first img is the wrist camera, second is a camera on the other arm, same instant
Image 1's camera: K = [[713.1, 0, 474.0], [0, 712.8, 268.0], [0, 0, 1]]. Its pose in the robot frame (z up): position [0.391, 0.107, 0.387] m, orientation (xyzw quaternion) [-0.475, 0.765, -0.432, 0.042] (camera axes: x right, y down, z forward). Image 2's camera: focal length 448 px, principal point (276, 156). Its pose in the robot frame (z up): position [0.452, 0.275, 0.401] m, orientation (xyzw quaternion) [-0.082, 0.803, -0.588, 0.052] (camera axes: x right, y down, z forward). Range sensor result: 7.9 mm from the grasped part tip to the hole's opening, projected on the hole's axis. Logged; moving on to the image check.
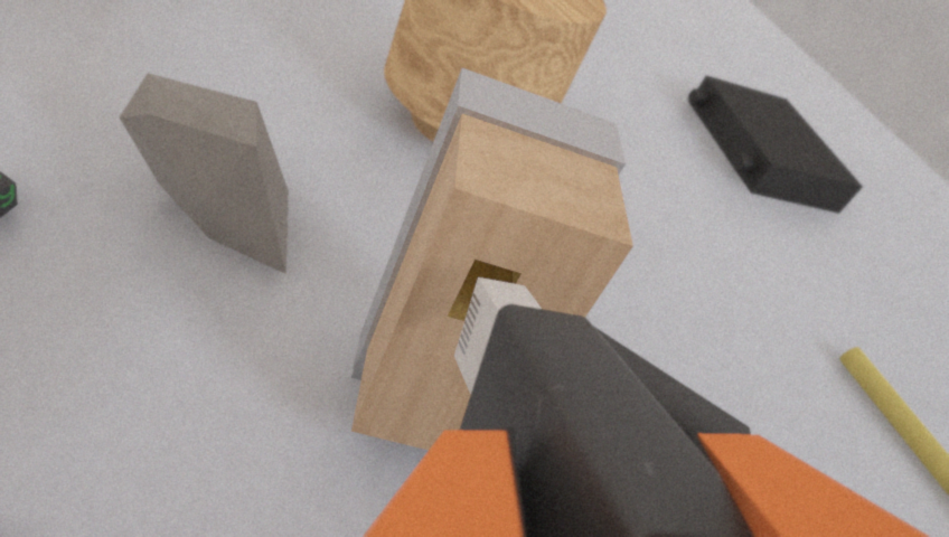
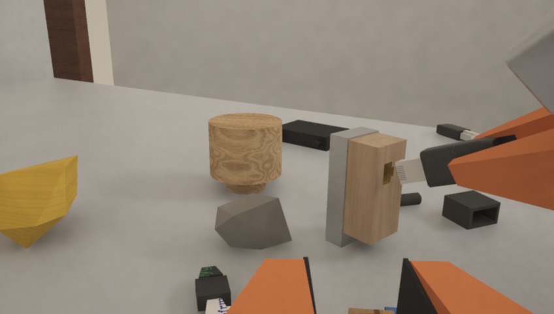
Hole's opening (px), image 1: (483, 295)
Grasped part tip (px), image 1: (488, 320)
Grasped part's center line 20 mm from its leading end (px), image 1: (535, 402)
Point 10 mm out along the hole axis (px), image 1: (481, 346)
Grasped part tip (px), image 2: (400, 172)
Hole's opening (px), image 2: (387, 173)
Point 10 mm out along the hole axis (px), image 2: (403, 178)
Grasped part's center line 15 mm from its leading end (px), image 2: (427, 167)
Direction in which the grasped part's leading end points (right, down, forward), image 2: [-0.72, 0.17, 0.67]
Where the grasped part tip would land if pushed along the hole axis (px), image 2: (387, 168)
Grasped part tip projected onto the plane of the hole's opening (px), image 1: (489, 280)
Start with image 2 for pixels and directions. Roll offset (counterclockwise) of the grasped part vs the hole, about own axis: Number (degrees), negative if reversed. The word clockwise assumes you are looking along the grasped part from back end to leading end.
2
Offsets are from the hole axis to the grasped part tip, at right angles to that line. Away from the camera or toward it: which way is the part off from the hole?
toward
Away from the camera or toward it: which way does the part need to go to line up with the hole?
away
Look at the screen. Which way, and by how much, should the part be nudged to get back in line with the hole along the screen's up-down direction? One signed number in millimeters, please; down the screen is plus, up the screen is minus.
+2.8 mm
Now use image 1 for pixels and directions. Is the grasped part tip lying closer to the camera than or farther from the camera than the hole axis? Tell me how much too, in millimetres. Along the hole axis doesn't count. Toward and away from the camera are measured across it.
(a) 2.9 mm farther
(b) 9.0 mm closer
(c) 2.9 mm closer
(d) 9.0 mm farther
c
